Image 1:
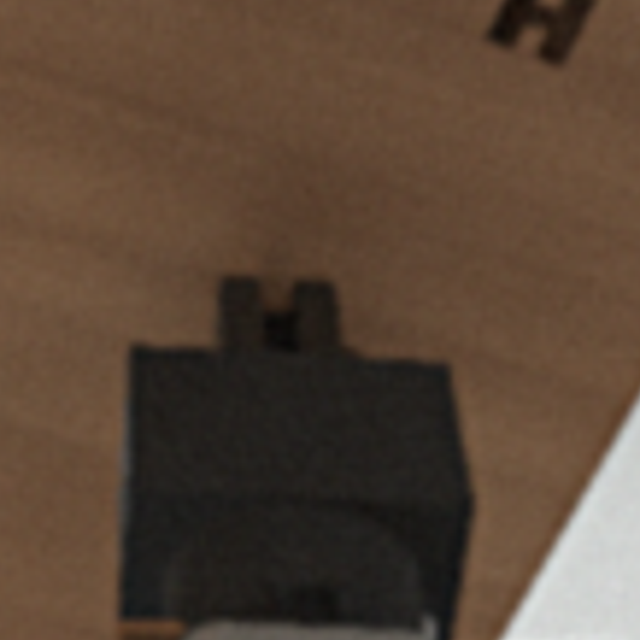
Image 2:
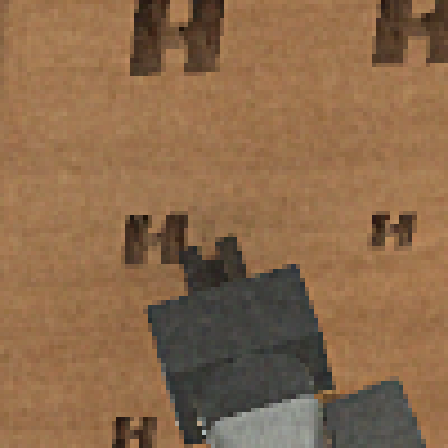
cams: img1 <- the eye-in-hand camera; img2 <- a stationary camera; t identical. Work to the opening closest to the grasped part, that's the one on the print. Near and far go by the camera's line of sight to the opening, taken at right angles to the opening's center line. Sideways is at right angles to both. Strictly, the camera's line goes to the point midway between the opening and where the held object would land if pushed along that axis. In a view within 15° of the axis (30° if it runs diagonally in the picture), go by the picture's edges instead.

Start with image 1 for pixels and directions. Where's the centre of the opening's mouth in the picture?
[353, 399]
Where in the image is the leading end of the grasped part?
[272, 324]
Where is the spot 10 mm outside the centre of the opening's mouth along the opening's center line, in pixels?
[365, 493]
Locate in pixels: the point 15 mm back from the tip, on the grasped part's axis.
[284, 466]
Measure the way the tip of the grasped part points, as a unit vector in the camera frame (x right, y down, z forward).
[-0.01, -0.61, 0.79]
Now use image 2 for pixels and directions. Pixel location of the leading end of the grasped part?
[211, 264]
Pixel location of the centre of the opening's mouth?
[155, 240]
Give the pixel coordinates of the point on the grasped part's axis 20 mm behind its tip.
[243, 362]
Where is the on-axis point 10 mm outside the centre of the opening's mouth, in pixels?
[170, 288]
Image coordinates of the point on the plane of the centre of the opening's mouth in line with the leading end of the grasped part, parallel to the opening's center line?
[210, 262]
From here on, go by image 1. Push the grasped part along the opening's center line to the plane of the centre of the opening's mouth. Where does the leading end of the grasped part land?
[272, 320]
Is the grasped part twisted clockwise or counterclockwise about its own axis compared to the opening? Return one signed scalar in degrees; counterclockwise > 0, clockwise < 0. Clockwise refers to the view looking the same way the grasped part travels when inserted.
17
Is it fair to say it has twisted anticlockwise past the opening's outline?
Yes
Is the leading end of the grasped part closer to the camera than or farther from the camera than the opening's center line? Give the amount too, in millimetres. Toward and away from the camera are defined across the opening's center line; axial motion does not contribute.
6 mm closer
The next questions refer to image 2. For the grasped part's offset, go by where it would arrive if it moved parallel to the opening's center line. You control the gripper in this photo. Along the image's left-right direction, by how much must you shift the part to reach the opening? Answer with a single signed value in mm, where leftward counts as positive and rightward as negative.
+5 mm
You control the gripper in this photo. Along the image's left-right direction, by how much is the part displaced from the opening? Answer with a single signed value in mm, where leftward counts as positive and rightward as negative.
-5 mm
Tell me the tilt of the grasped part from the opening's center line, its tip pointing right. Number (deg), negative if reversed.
0
